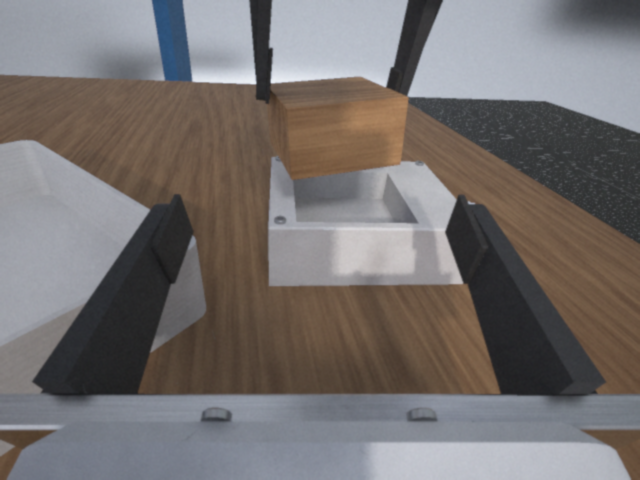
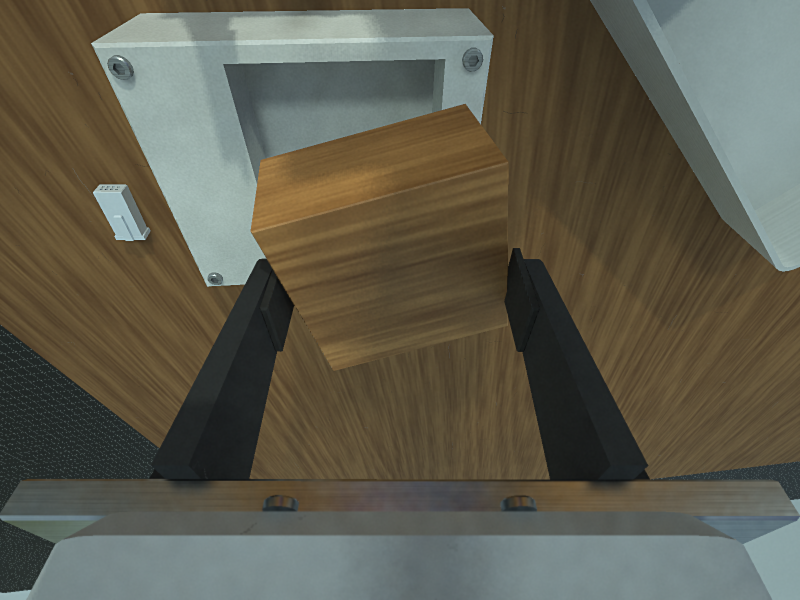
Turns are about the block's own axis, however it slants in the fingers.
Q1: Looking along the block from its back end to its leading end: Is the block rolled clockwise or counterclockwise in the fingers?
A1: Counterclockwise
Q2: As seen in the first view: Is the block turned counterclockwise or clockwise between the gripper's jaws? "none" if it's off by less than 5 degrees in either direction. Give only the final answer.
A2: Counterclockwise
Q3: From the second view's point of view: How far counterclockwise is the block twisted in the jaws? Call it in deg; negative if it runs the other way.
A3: 11.3
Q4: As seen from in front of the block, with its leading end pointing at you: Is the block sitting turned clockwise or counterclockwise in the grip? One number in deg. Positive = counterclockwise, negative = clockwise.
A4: -11.3
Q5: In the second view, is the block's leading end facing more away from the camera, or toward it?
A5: Away
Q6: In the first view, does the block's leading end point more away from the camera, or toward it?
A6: Away
